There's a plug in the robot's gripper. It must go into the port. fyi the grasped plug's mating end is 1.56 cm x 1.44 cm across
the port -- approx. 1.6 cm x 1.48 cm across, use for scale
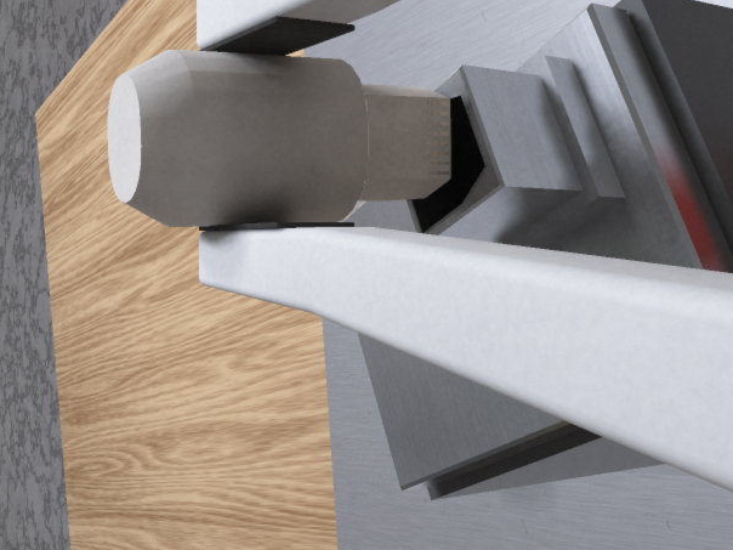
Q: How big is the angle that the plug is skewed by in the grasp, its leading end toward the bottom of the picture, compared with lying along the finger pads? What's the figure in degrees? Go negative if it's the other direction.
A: -1

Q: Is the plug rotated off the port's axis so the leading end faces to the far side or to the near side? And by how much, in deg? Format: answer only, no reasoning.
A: near side, 5°

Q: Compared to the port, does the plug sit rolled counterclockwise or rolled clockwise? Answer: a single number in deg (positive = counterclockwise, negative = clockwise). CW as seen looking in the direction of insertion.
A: -27

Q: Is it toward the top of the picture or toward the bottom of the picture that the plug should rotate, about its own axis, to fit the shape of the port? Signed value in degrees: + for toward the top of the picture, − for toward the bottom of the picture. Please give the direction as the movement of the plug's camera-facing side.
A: 27

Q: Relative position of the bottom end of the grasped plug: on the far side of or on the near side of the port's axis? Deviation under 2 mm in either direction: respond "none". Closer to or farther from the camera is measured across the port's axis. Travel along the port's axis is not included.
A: far side

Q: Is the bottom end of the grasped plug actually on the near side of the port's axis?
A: no

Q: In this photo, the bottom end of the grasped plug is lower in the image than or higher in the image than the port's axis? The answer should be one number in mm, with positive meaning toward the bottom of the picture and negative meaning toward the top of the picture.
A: -1.9

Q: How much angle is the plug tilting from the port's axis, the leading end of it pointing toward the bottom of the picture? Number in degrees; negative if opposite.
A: -3
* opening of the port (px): [438, 159]
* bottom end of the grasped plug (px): [420, 143]
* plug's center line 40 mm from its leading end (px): [158, 139]
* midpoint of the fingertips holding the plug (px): [233, 143]
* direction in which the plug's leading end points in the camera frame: [0.92, -0.06, 0.39]
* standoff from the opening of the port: 1.1 mm
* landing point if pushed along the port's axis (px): [425, 144]
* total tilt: 6°
